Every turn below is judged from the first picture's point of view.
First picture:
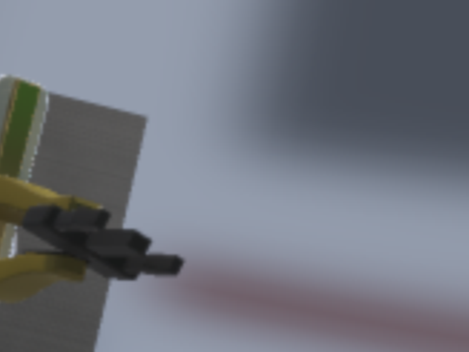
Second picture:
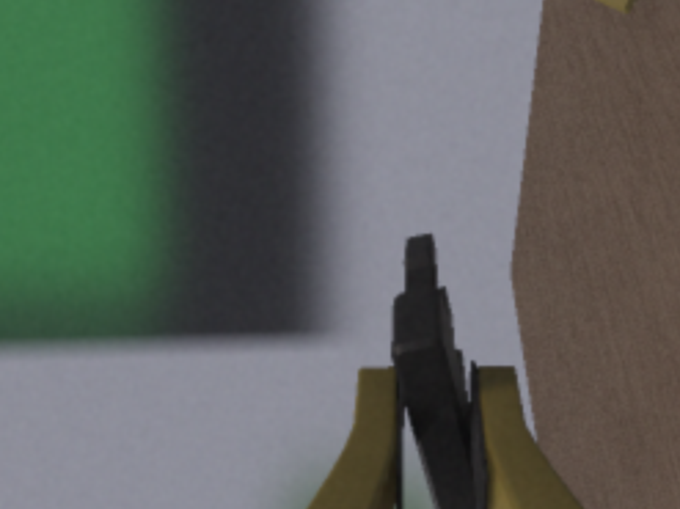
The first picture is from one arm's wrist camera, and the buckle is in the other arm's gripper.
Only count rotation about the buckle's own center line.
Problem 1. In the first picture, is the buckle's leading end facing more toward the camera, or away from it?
toward
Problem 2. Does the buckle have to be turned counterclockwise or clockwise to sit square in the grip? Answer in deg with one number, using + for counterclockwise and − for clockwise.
13.5
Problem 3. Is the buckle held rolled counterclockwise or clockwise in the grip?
clockwise
